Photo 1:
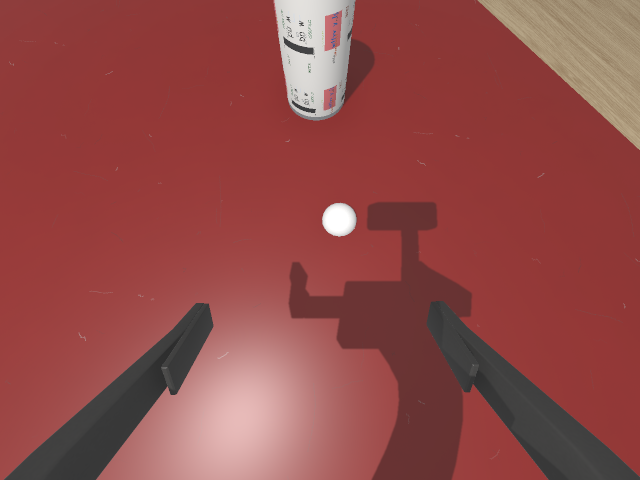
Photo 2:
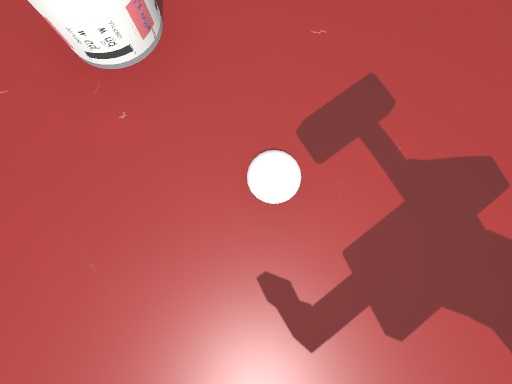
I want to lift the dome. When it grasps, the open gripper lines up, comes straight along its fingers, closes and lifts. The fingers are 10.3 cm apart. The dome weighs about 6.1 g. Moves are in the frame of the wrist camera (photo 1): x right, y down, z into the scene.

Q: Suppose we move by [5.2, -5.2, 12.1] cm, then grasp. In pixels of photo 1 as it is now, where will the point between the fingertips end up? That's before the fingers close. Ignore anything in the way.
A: [374, 222]

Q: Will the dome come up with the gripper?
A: No

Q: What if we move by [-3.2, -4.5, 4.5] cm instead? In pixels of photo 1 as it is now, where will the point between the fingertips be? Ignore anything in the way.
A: [271, 224]

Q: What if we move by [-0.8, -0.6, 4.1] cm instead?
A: [307, 285]
